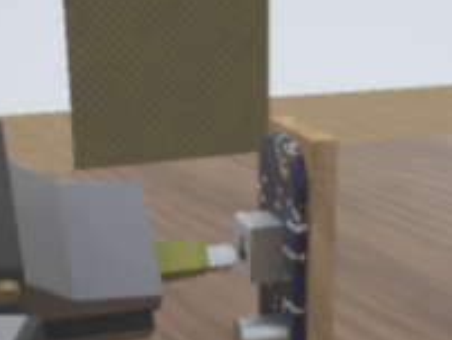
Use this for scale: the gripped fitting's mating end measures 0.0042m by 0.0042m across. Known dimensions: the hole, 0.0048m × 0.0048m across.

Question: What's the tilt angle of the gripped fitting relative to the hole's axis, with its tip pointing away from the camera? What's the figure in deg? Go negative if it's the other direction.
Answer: 1
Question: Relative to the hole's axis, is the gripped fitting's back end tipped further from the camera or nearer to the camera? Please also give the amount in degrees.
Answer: Nearer, 1°
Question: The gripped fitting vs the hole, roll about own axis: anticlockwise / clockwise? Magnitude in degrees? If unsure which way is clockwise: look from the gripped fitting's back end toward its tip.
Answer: Can't tell exactly from this view: somewhere between 23° anticlockwise and 70° anticlockwise. A closer look or another angle would help.
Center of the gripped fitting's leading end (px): (234, 256)
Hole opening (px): (242, 247)
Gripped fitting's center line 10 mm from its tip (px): (181, 261)
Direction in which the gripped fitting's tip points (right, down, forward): [0.93, -0.11, 0.35]
